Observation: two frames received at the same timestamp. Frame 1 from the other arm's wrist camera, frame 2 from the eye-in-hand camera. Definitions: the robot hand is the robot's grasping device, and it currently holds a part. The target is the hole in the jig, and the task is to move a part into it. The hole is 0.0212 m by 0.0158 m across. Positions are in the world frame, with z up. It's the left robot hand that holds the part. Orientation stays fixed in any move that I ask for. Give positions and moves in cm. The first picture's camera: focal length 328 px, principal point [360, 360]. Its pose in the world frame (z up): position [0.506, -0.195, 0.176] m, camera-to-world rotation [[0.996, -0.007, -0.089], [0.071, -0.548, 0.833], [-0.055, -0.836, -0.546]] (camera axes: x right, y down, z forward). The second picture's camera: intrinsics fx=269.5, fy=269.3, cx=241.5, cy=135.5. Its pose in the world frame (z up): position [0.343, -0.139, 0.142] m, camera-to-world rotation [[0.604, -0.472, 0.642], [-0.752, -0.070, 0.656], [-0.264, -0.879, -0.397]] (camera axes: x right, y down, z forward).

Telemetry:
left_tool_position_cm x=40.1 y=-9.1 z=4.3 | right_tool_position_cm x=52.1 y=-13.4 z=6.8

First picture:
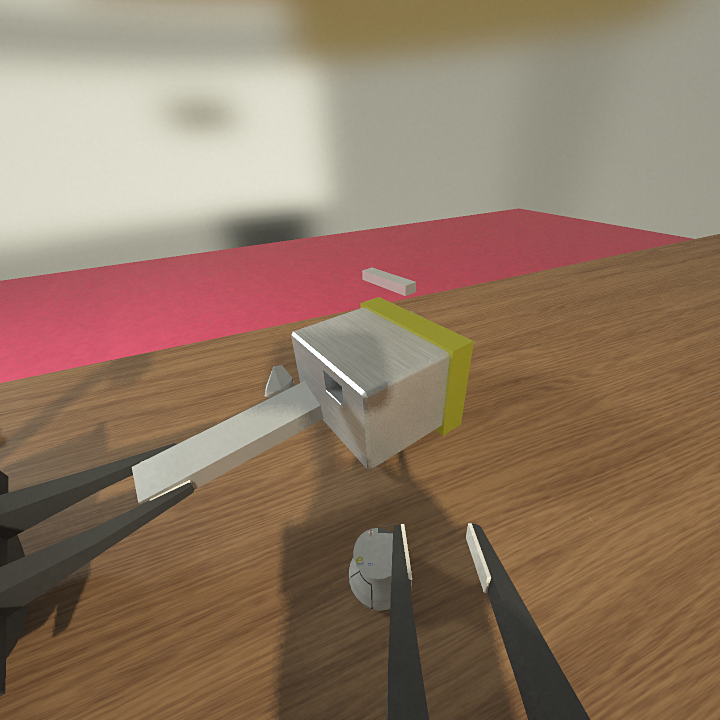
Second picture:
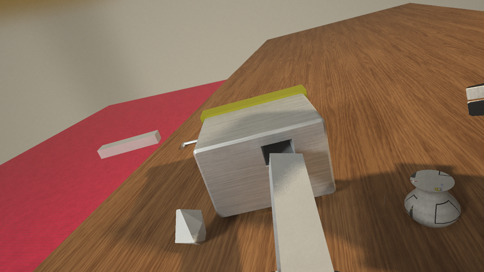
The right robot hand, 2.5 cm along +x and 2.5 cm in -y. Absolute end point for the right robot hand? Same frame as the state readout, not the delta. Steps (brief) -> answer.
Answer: Now at x=52.1 y=-13.4 z=6.8
Move by x=2.5 y=-2.5 z=0.0
x: 52.1 + 2.5 = 54.6
y: -13.4 - 2.5 = -15.9
z: 6.8 + 0.0 = 6.8
Answer: x=54.6 y=-15.9 z=6.8
